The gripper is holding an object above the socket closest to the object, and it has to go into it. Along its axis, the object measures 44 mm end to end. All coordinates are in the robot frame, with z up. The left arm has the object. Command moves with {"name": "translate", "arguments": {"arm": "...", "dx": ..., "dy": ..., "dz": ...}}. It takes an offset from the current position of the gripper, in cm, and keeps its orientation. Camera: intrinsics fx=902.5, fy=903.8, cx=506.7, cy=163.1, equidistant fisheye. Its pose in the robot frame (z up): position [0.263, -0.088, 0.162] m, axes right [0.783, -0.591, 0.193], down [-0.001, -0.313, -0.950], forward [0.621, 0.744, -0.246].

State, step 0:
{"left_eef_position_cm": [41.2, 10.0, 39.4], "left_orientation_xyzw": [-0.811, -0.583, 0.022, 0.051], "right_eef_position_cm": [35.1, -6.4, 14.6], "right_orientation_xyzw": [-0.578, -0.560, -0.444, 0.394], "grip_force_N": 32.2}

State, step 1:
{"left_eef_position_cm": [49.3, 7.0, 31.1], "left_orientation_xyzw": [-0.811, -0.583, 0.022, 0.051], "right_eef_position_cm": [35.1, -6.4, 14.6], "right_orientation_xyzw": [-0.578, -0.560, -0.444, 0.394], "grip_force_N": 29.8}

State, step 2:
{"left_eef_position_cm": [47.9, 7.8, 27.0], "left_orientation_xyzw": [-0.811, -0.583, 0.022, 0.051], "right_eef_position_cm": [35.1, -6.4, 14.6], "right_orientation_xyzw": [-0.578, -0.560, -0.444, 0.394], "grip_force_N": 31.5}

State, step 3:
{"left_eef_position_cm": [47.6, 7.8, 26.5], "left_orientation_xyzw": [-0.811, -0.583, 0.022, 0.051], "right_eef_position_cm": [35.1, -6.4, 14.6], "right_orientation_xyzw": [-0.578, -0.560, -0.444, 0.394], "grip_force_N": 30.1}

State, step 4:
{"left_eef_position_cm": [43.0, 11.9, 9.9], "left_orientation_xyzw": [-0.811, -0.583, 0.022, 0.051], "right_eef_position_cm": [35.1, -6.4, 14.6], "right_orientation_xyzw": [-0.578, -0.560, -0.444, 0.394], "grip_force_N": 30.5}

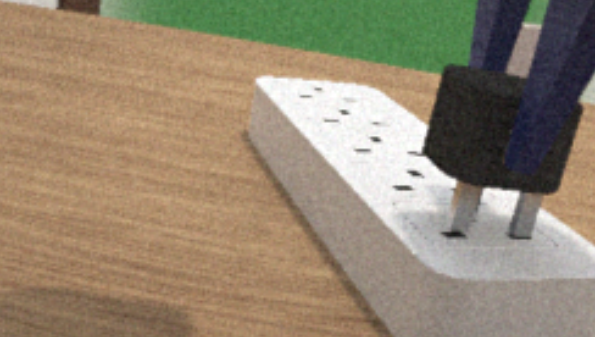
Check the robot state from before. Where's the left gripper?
[43.0, 11.9, 9.9]
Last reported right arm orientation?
[-0.578, -0.560, -0.444, 0.394]
